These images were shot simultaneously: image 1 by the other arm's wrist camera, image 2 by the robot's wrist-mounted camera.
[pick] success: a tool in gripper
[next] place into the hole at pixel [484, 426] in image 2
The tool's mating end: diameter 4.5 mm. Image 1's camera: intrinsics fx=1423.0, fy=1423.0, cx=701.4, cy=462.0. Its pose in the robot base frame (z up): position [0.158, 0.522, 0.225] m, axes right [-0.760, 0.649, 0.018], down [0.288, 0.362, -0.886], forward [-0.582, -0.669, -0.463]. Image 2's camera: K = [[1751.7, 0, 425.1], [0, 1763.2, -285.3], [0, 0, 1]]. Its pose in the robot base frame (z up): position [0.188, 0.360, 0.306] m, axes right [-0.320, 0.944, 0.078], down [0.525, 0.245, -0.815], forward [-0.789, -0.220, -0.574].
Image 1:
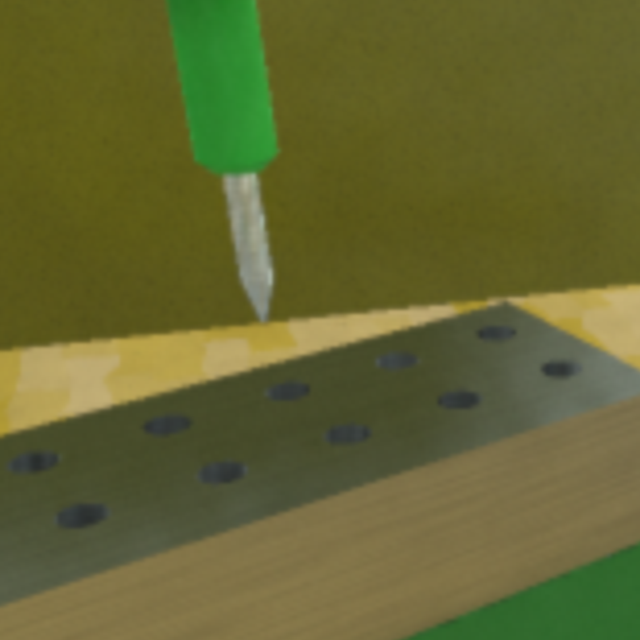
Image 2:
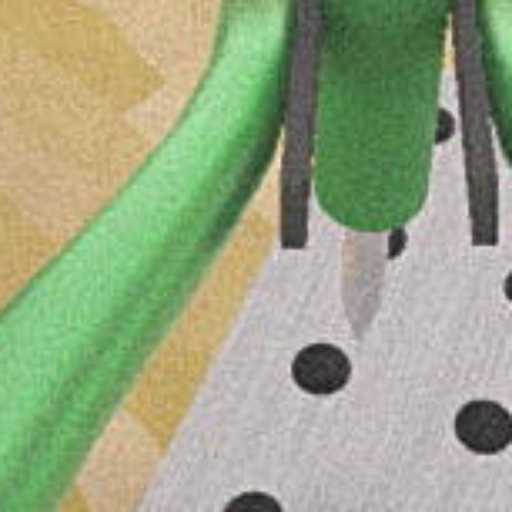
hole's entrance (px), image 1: (347, 434)
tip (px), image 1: (263, 320)
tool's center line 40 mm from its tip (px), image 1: (219, 51)
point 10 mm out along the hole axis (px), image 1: (341, 373)
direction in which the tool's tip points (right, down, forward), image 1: [0.00, 0.87, 0.48]
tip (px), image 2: (358, 336)
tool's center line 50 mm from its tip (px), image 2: (385, 9)
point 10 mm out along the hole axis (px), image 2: (493, 372)
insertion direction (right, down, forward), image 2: [-0.08, 0.82, 0.57]
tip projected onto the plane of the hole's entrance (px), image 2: (350, 419)
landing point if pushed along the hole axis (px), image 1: (275, 410)

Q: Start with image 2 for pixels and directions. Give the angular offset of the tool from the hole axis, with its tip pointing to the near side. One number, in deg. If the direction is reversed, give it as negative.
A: -2

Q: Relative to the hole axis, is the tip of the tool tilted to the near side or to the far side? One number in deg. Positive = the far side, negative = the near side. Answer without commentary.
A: +2

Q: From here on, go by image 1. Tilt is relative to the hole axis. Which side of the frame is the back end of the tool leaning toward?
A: Left

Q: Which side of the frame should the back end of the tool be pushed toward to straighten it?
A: Right
